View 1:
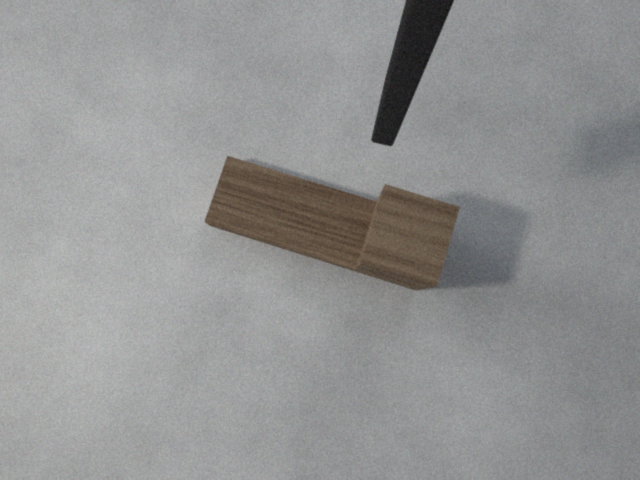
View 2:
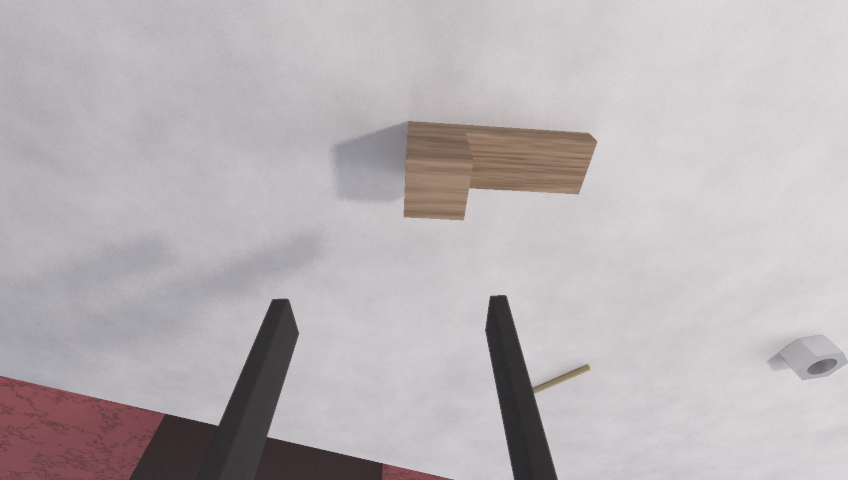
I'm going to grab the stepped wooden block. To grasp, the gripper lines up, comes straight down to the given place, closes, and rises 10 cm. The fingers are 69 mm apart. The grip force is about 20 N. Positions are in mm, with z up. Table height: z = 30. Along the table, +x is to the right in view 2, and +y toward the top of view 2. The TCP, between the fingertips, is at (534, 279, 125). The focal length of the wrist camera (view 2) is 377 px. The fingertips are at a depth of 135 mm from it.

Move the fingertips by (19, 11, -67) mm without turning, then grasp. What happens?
It's held firmly, and lifts cleanly.

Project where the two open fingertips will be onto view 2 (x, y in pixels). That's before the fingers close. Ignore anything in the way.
(364, 196) and (506, 194)

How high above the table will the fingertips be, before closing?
29 mm
